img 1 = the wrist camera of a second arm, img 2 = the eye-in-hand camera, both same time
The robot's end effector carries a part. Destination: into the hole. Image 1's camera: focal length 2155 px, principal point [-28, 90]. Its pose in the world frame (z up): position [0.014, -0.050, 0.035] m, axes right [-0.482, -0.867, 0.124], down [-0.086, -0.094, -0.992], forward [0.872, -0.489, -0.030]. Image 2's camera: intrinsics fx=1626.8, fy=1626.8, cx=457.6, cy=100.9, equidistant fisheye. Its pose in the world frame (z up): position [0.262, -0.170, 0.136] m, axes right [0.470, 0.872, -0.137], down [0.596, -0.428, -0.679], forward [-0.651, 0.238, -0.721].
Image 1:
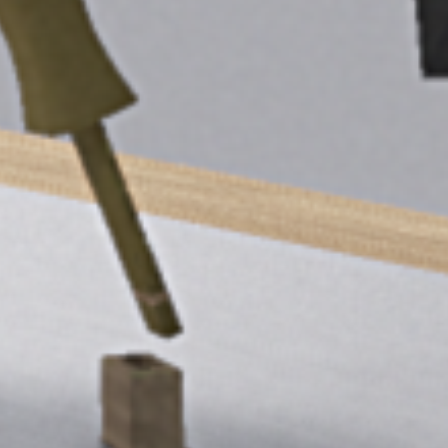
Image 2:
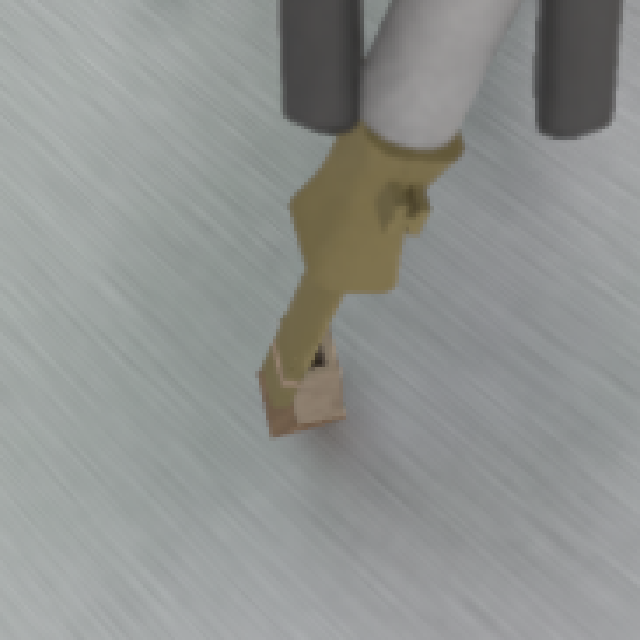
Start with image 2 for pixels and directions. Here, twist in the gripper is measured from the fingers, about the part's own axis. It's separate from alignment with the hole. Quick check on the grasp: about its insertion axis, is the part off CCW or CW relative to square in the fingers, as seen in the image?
CCW
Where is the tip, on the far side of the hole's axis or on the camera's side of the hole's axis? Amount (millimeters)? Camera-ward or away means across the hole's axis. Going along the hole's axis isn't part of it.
Camera's side, 5.7 mm
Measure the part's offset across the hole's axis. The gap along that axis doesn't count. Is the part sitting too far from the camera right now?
No
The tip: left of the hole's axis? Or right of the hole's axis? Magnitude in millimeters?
Left, 3.7 mm
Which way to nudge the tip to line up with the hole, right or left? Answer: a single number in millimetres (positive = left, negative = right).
-3.7
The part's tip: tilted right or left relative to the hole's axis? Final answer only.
Left
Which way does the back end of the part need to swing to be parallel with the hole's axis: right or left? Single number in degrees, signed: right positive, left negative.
-20
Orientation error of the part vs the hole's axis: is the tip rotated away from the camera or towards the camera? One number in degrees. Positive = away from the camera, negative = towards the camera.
-2
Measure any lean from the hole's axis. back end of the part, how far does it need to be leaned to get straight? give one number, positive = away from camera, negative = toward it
-2°
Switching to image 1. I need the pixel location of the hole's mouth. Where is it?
[140, 361]
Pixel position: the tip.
[165, 332]
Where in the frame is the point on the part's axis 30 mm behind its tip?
[43, 20]
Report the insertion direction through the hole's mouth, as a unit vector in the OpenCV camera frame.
[0.03, 1.00, 0.07]
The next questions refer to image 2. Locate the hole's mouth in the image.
[309, 344]
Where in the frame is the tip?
[275, 387]
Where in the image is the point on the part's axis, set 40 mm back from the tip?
[417, 81]
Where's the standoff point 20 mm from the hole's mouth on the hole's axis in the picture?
[298, 209]
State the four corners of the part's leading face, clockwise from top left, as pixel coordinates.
[261, 365], [278, 366], [289, 409], [272, 408]
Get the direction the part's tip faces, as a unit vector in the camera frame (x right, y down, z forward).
[-0.36, 0.72, 0.59]
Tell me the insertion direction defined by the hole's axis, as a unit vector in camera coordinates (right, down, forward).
[-0.02, 0.71, 0.70]
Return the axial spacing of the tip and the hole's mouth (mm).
1.3 mm
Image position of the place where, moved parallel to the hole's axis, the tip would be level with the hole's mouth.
[276, 395]
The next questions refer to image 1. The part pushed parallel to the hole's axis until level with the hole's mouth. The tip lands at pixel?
[166, 346]
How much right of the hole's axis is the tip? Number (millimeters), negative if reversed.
2.3
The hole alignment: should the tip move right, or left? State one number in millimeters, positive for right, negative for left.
-2.3
